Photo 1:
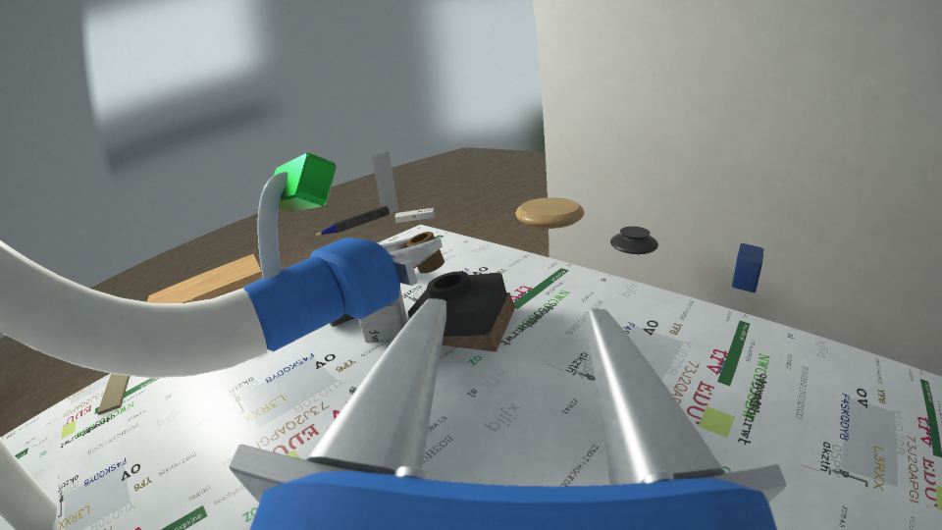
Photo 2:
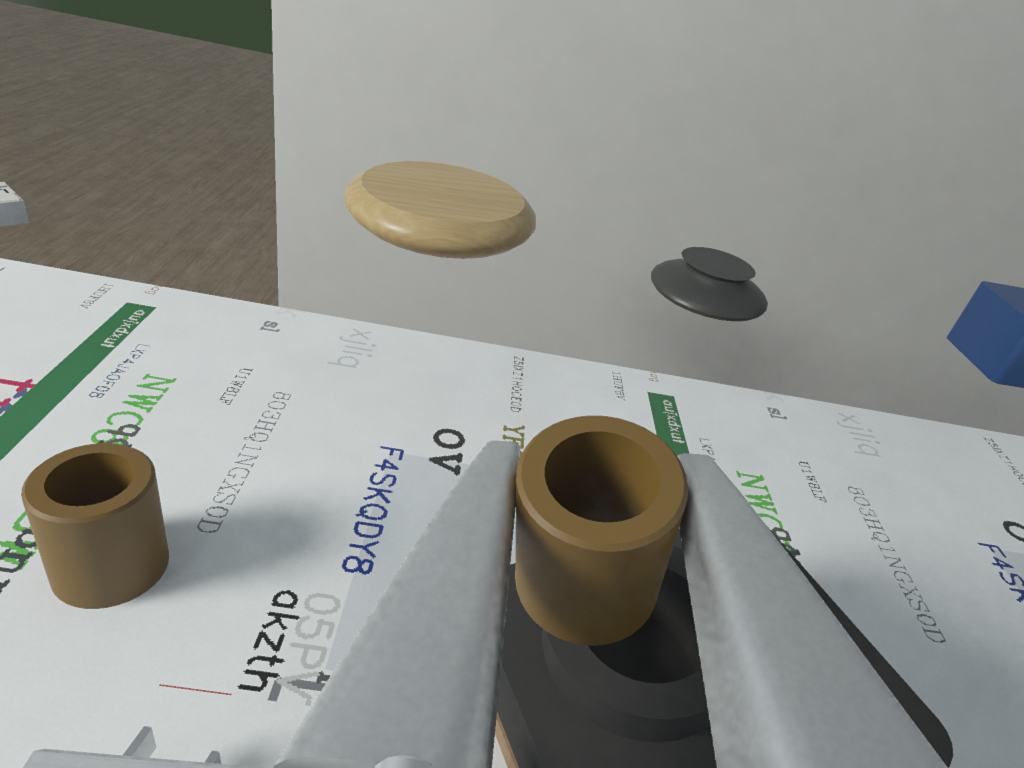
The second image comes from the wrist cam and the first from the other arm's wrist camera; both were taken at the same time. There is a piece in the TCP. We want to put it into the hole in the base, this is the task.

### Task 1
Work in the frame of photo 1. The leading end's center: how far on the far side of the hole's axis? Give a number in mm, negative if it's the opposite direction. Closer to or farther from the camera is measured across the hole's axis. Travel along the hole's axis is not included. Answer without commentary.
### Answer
8.7
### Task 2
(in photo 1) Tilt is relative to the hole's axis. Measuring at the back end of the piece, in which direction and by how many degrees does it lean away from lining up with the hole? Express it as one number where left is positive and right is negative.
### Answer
+5°
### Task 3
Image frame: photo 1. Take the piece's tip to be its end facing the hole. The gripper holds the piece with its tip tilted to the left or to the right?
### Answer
The tip is tilted to the right.
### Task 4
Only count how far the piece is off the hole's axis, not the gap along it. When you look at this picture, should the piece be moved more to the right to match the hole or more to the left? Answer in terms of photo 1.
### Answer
right
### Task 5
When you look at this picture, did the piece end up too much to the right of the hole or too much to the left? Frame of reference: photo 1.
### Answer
left
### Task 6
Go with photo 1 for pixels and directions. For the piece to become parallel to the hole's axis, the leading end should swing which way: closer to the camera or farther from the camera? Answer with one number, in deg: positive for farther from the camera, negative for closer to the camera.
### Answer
-3
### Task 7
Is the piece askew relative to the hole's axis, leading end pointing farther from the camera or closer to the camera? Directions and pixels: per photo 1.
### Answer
farther
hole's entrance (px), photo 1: (447, 281)
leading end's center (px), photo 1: (431, 265)
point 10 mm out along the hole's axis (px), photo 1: (444, 270)
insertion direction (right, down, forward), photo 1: [0.26, 0.89, 0.39]
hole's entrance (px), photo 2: (645, 617)
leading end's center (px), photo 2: (586, 576)
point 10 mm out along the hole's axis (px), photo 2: (654, 584)
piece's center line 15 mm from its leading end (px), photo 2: (594, 525)
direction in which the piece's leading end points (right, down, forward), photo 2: [0.00, 0.71, 0.70]
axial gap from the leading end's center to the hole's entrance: 14.6 mm
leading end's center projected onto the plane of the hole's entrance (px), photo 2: (579, 625)
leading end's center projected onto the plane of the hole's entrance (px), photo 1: (436, 280)
